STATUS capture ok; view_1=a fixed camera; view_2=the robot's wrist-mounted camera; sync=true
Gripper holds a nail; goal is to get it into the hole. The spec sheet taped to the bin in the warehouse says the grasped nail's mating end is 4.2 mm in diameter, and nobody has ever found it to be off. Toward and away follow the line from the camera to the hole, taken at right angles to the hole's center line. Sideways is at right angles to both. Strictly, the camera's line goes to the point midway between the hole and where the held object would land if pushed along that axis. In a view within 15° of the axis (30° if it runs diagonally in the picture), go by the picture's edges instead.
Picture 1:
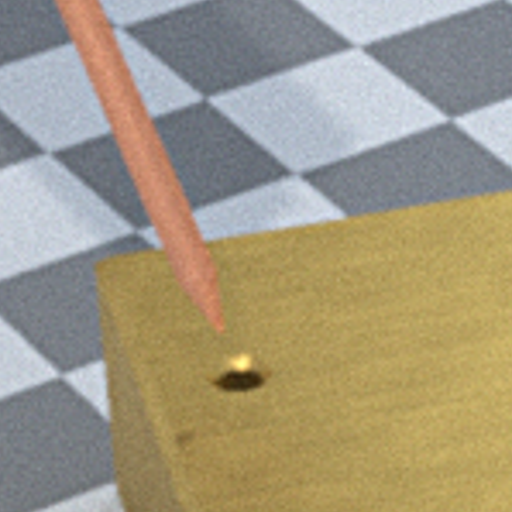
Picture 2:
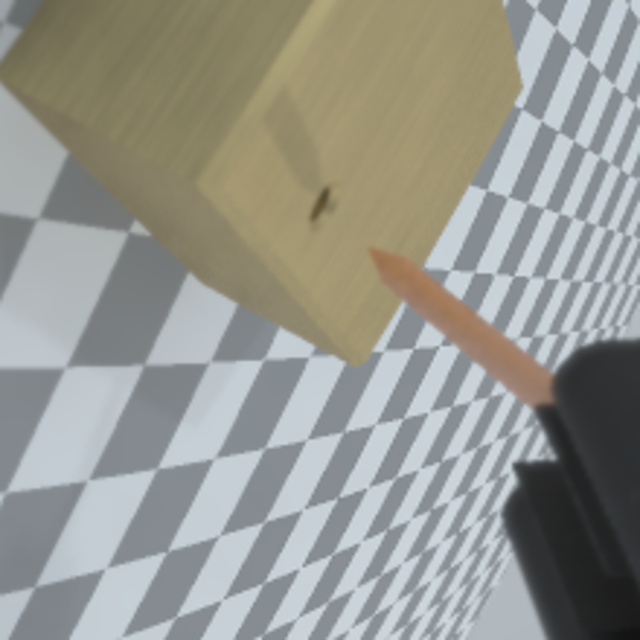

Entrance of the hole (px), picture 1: (239,374)
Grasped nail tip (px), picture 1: (221,331)
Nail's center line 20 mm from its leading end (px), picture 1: (144,155)
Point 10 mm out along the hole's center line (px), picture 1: (232,294)
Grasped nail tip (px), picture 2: (369,249)
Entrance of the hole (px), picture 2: (325,206)
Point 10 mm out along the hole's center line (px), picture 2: (394,240)
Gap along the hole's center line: 7 mm
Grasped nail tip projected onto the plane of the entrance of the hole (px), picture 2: (321,225)
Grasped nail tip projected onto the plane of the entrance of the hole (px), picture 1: (226,388)

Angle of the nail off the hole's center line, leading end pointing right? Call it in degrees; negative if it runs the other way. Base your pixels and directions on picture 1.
19

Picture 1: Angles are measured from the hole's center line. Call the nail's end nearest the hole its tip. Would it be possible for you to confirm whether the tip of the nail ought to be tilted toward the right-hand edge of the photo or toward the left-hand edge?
It ought to be tilted toward the left-hand edge.

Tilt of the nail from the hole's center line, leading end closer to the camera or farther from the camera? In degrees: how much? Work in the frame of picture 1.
24° closer

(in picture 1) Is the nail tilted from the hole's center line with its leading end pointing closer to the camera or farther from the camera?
Closer

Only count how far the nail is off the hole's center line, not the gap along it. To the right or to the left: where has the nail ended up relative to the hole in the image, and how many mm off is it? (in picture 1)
To the left, 1 mm

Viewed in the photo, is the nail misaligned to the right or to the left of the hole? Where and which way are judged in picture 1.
Left

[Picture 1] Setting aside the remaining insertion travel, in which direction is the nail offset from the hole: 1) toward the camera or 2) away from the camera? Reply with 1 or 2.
1

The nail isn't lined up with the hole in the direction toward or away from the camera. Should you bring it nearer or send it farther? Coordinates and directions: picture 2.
Nearer

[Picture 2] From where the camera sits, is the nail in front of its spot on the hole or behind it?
behind
